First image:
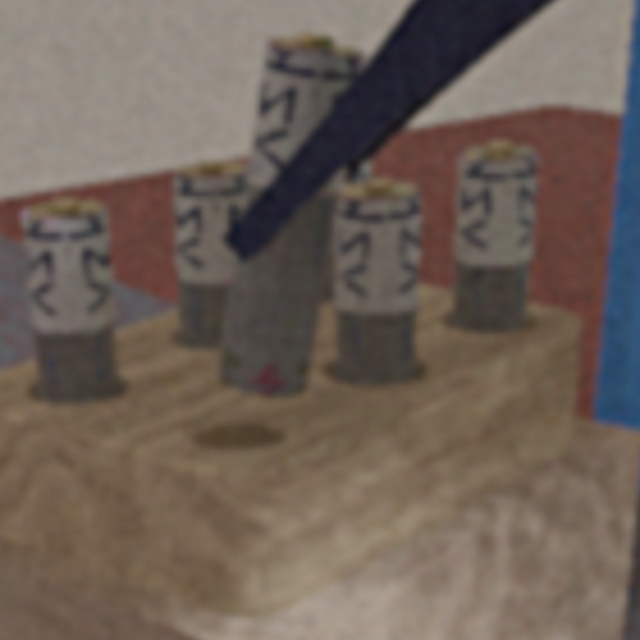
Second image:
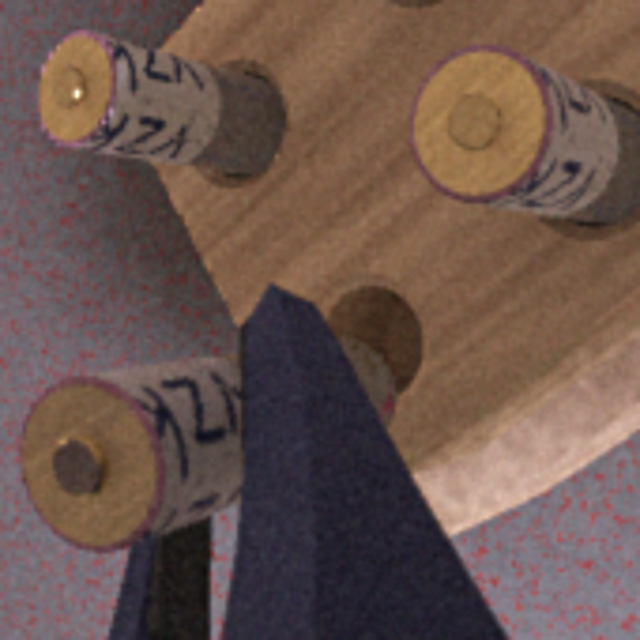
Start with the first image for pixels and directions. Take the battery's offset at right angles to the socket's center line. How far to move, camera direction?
5 mm away from the camera.
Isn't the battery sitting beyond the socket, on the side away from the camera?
No
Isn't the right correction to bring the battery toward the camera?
No
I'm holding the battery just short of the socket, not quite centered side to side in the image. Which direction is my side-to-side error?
Rightward.
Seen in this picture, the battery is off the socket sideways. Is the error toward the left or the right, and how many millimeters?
Toward the right, 4 mm
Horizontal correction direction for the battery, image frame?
left
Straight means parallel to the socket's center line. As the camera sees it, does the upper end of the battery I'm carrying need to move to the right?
No
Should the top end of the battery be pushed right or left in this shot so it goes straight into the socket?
Left.
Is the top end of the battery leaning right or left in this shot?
Right.
